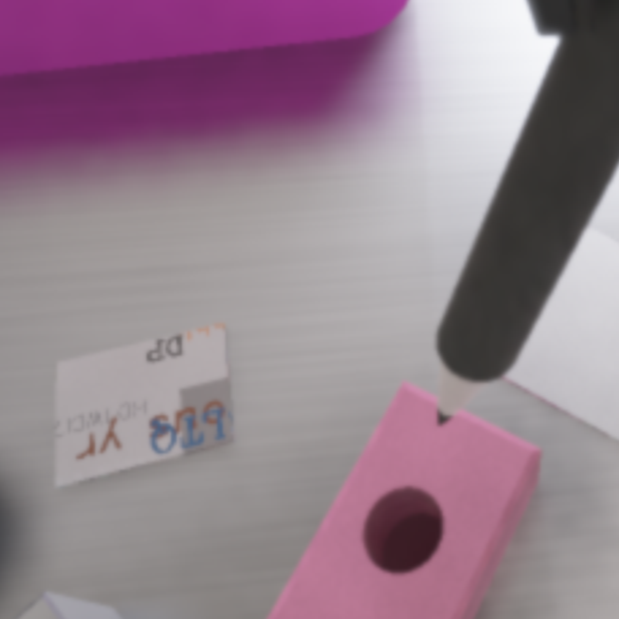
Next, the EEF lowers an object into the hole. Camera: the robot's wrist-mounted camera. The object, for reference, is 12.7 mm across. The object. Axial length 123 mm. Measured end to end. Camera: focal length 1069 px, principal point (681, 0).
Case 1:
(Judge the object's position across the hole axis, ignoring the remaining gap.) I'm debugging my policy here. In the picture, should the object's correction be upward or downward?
Downward
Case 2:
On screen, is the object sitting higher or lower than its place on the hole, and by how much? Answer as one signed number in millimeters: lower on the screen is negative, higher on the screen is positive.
+14.0 mm
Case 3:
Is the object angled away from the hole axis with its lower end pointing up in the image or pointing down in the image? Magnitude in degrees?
13.2° down
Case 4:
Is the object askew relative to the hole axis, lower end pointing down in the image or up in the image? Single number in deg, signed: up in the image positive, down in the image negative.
-13.2
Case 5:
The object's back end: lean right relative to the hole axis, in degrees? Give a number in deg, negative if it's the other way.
13.4
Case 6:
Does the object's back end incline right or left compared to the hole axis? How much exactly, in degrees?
13.4° right
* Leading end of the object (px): (440, 422)
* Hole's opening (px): (403, 529)
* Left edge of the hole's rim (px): (363, 528)
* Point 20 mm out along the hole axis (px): (392, 511)
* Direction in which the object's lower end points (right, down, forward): [-0.35, 0.69, 0.63]
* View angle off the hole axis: 9.0°
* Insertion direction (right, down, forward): [-0.13, 0.55, 0.83]
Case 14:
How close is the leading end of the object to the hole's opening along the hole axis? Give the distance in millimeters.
Unclear when looking along the axis: probably 8 to 30 mm. A look from the side would help.
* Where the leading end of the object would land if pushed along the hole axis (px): (445, 441)
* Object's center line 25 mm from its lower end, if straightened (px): (430, 385)
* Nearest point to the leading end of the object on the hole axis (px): (395, 516)
